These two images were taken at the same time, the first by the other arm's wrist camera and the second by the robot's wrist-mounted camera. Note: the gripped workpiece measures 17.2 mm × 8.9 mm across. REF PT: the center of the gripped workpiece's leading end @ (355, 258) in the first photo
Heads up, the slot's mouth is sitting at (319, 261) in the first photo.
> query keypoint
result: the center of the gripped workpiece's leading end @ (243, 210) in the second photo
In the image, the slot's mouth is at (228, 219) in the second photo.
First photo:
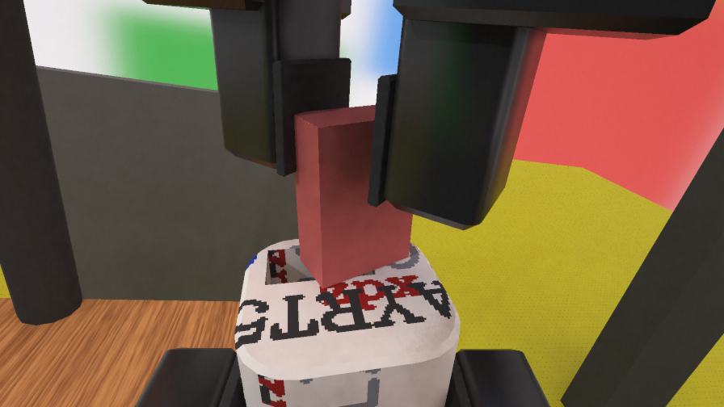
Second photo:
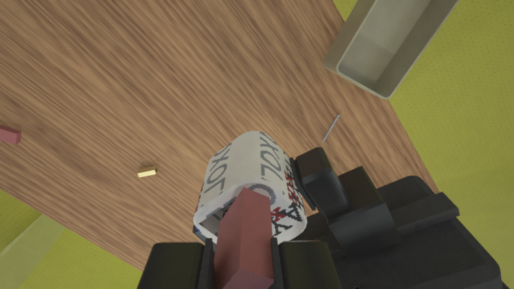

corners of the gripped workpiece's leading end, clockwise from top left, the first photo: (300, 260), (380, 234), (408, 257), (322, 289)
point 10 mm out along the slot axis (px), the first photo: (318, 212)
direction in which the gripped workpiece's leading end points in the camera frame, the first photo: [-0.03, 0.89, 0.45]
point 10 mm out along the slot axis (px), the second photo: (225, 245)
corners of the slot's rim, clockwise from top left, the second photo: (198, 223), (239, 196), (260, 214), (219, 238)
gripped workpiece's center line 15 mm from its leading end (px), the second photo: (241, 252)
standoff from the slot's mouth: 0.1 mm
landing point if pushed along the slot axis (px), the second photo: (243, 210)
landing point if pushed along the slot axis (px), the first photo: (355, 259)

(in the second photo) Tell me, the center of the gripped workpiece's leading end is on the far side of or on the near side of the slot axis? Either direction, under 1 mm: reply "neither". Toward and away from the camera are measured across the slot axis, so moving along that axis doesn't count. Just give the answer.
near side

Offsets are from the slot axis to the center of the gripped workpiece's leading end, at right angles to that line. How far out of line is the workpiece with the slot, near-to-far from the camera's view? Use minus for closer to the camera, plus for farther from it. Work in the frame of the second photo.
-4.4 mm

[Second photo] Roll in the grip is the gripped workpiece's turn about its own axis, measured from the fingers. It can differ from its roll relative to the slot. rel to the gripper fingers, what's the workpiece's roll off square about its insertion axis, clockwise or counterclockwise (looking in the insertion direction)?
clockwise

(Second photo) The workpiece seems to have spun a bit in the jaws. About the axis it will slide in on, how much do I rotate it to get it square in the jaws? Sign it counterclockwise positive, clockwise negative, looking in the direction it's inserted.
26.4°

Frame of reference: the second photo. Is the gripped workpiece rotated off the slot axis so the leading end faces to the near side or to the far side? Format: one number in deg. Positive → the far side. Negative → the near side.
0.0

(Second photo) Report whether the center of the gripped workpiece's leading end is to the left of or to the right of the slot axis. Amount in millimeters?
4.5 mm right

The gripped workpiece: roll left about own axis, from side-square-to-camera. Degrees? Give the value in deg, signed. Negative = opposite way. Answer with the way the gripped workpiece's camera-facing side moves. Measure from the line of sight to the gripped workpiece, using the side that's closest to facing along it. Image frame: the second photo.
-25.2

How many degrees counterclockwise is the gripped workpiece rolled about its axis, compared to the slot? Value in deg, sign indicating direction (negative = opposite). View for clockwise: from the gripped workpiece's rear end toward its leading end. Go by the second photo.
21.3

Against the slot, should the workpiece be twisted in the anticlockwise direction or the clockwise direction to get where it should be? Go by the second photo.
clockwise

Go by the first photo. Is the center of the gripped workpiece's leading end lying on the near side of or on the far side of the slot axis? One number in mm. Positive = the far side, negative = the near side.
0.6
